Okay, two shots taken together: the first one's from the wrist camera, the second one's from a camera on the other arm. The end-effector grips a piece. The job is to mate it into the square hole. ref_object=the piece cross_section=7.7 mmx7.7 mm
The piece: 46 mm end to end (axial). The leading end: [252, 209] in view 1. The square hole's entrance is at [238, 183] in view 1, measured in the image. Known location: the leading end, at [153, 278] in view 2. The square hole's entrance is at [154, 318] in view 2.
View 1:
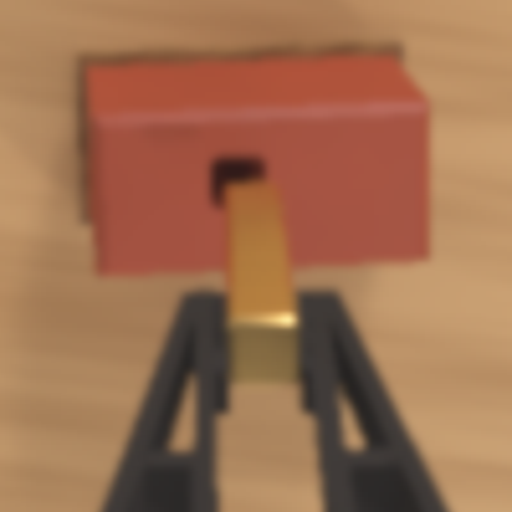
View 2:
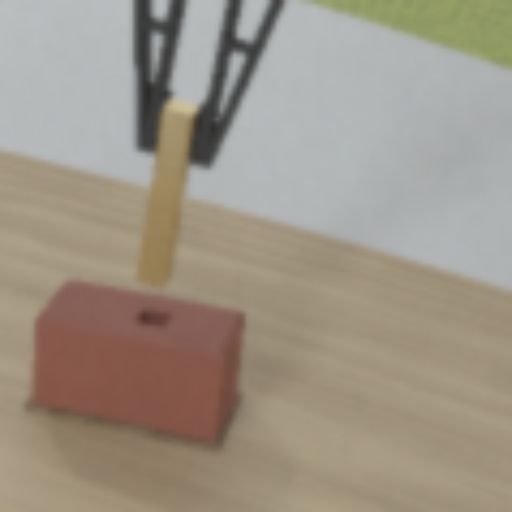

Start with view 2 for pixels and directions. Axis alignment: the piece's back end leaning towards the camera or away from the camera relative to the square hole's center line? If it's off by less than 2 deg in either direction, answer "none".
Towards
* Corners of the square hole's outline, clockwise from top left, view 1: [210, 157], [265, 155], [266, 208], [210, 211]
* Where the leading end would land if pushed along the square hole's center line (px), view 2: [151, 318]
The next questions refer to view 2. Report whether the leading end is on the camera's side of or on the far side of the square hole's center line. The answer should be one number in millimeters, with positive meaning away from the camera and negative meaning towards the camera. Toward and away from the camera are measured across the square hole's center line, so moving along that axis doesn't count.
-0.2
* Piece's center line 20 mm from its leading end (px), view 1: [257, 263]
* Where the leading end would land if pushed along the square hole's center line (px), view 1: [242, 180]
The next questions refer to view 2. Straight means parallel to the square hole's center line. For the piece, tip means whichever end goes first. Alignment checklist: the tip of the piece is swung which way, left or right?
left
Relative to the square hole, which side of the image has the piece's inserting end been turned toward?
Left
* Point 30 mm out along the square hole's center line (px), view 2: [160, 208]
